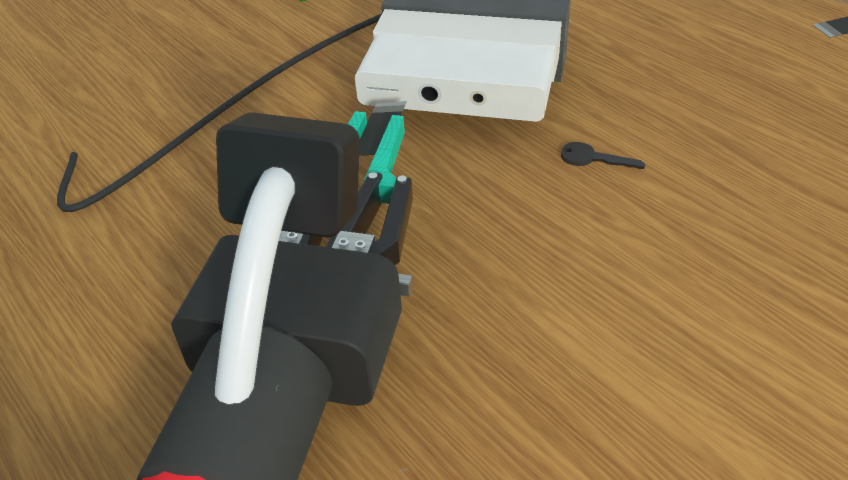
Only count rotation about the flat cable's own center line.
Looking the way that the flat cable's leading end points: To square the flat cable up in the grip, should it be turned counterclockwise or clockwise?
clockwise
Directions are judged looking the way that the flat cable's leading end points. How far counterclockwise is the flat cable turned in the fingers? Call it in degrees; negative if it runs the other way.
+10
